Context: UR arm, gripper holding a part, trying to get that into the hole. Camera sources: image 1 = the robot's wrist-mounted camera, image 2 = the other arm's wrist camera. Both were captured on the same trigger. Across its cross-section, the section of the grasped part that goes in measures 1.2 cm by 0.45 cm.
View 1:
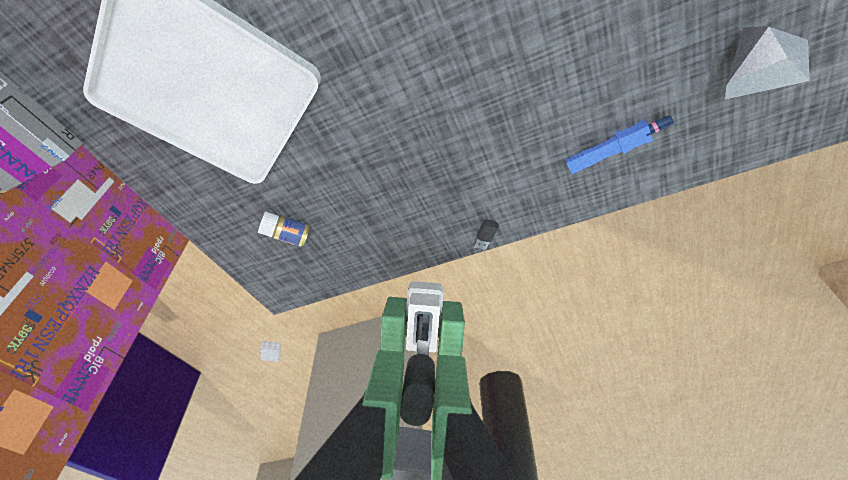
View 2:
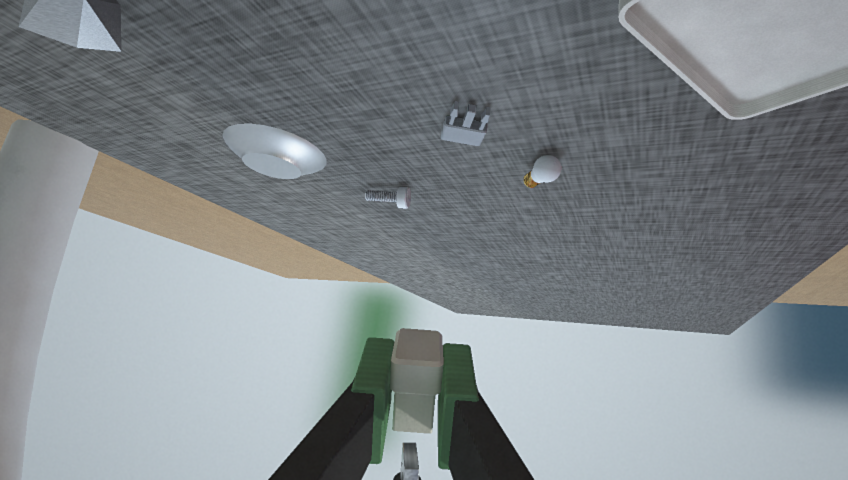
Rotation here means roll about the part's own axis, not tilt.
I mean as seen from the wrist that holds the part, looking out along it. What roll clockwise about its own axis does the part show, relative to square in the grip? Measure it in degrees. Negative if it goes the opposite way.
6.9
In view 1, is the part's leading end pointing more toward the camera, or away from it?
away
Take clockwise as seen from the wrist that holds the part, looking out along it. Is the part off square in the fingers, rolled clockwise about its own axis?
yes
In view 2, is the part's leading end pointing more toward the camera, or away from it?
toward
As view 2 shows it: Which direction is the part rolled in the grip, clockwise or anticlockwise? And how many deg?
anticlockwise, 6.9°
